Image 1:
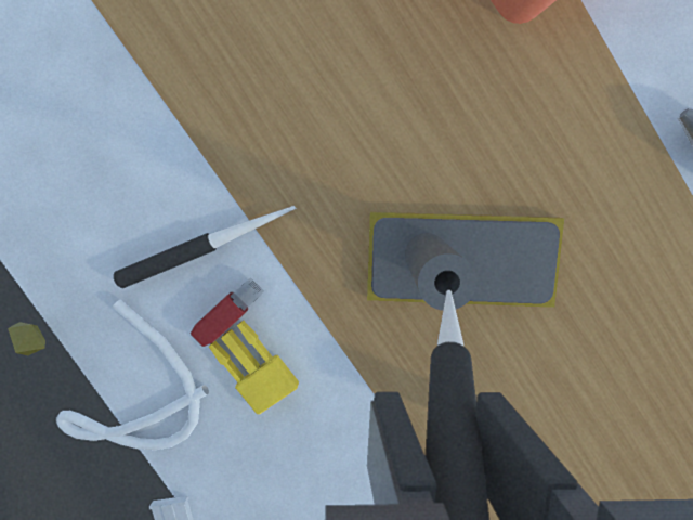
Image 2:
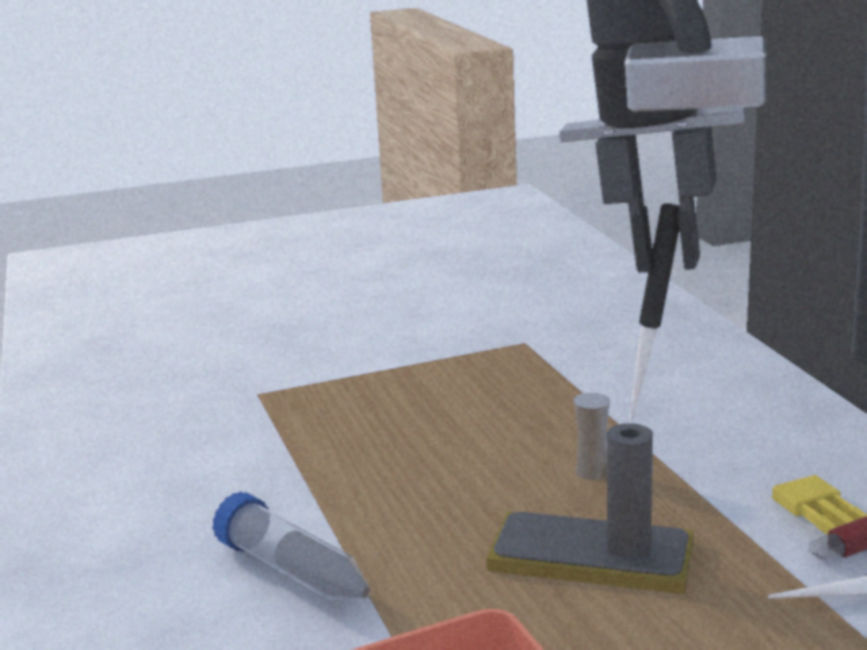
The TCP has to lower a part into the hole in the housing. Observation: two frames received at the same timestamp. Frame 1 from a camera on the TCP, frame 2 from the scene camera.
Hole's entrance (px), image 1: (447, 282)
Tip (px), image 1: (449, 292)
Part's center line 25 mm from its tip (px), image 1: (449, 318)
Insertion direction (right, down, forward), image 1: [0.05, -0.18, 0.98]
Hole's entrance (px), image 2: (630, 433)
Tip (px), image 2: (631, 421)
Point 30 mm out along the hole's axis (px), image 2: (630, 380)
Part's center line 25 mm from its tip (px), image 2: (639, 376)
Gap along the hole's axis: 6 mm
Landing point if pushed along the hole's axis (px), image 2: (631, 431)
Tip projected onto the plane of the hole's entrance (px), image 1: (446, 288)

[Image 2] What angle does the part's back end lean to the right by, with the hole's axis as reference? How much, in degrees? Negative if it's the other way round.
9

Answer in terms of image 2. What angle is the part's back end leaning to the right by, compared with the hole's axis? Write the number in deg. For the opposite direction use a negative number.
9

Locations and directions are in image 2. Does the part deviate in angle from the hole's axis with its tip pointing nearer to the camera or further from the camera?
Nearer

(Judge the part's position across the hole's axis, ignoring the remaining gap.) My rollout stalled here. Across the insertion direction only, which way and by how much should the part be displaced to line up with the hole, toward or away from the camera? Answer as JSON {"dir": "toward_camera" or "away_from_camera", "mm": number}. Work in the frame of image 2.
{"dir": "toward_camera", "mm": 3}

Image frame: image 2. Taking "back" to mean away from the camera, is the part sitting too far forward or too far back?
too far back
